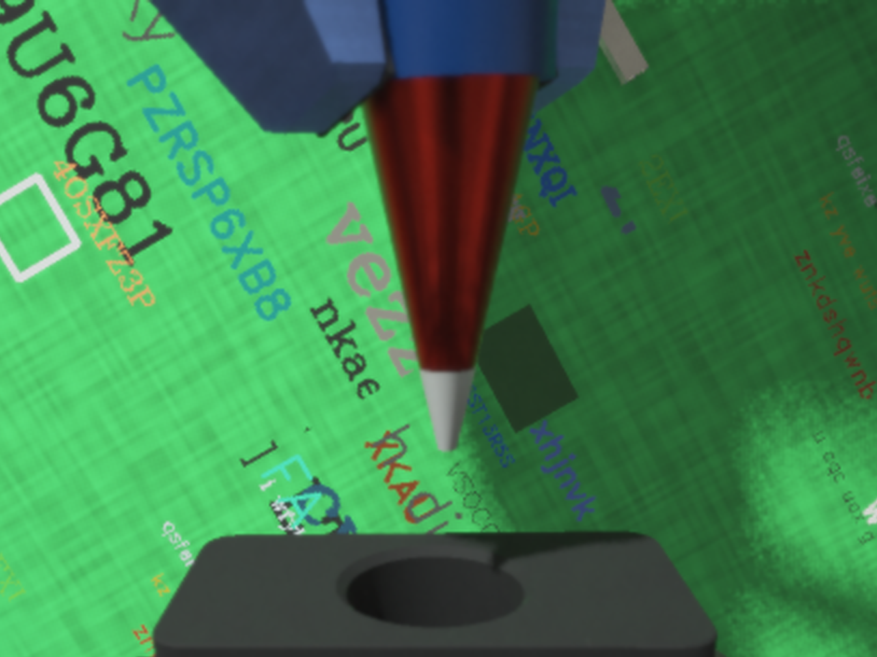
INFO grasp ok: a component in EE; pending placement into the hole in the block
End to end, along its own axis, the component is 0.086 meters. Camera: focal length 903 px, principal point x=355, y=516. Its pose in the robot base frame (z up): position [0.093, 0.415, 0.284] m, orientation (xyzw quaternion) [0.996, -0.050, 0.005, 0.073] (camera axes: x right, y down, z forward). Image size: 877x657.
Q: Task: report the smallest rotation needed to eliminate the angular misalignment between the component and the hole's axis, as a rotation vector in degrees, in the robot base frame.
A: [-1, 0, 0]

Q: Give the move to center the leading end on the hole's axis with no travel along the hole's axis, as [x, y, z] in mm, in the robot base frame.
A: [-1.4, 0.1, 0.0]

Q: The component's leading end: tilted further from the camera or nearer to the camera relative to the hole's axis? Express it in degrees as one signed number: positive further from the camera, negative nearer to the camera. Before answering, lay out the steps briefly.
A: If it were straight, the component would be seen about 74° from end-on
It's seen about 73° from end-on
Its back end leans 74 - 73 = 1° nearer to the camera, so its leading end points further from the camera
So: 1

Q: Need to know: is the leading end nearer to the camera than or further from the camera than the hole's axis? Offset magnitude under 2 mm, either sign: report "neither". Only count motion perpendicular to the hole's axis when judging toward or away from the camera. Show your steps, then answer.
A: Leading end at x=447, y=448, hole at x=434, y=582
Gap along the axis ≈ 14.8 mm
Pushed straight in, it lands at x=447, y=581
Its miss has a component of 0.6 px further from the camera
Scale that way ≈ 3.86 px/mm
Offset = 0.6 / 3.86 = 0.2 mm
So: neither

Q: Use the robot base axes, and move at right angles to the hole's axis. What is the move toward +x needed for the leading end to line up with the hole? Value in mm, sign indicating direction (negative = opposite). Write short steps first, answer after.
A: Move to the right ≈ -1.4 mm, along [0.99, -0.08, 0.11]
Move further from the camera ≈ -0.2 mm, along [0.12, 0.20, -0.97]
x: -1.4 × 0.99 + -0.2 × 0.12 = -1.4 mm
So: -1.4
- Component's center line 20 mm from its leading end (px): x=447, y=243
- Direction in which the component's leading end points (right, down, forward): [0.04, 0.93, 0.37]
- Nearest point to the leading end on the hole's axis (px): x=433, y=449
